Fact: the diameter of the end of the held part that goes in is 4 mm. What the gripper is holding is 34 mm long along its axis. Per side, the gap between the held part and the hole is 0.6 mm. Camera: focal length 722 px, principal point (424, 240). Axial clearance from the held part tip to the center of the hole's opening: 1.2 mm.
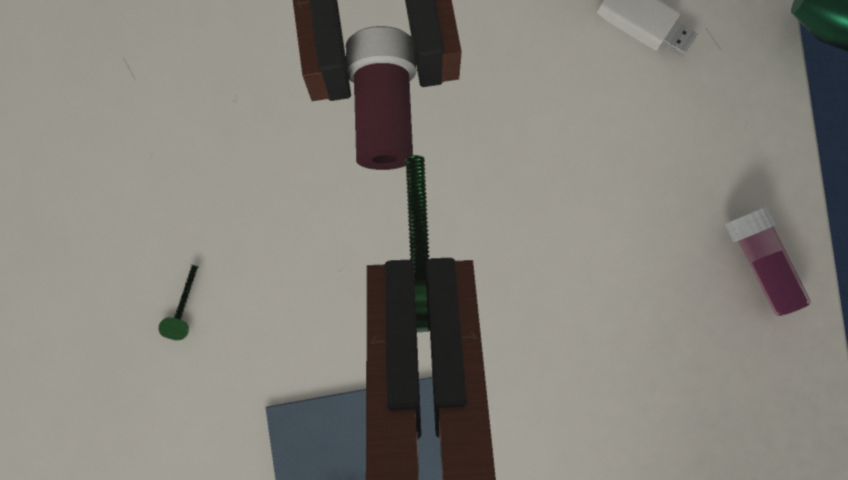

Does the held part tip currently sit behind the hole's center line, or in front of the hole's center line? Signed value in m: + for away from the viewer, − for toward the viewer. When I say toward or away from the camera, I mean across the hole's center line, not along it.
-0.0034
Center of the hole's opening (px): (384, 160)
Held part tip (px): (415, 158)
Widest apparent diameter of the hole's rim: 25 px
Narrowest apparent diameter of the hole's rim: 9 px
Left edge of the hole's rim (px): (372, 160)
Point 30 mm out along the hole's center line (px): (390, 306)
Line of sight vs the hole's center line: 69°
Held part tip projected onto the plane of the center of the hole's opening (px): (414, 152)
